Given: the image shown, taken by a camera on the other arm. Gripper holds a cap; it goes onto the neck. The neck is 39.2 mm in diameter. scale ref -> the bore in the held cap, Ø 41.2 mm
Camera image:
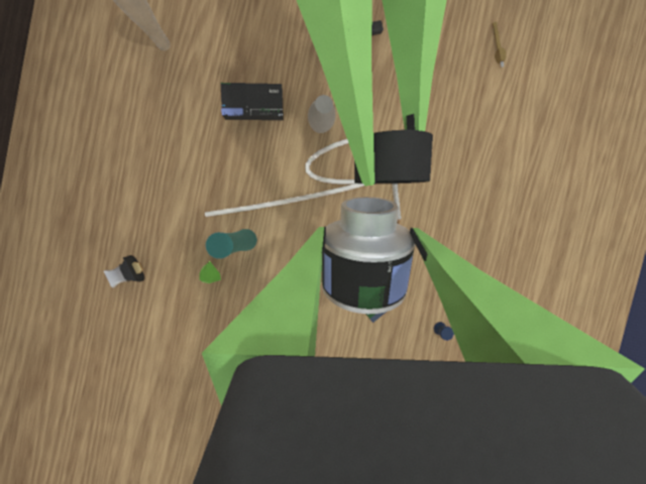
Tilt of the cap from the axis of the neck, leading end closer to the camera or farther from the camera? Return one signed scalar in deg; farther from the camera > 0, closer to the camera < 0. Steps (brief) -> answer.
If it were straight, the cap would be seen about 77° from end-on
It's seen about 93° from end-on
Its back end leans 93 - 77 = 16° farther from the camera, so its leading end points closer to the camera
Answer: -16

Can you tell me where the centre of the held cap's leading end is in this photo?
(390, 182)

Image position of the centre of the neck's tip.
(369, 204)

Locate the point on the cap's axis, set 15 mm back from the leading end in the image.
(391, 157)

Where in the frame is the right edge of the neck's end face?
(397, 206)

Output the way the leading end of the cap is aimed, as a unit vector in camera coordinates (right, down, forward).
[0.01, 0.98, 0.18]

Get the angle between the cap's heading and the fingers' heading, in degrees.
11

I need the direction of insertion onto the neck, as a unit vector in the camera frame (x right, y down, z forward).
[0.01, 0.90, 0.44]

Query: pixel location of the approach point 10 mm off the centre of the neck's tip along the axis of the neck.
(370, 190)

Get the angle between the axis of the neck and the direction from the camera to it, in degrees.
72

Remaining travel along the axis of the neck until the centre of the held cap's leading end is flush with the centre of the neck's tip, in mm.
17.7 mm

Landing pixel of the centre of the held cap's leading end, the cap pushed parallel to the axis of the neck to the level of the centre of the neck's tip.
(387, 209)

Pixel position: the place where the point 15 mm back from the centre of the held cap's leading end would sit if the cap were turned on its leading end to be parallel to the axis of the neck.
(393, 157)
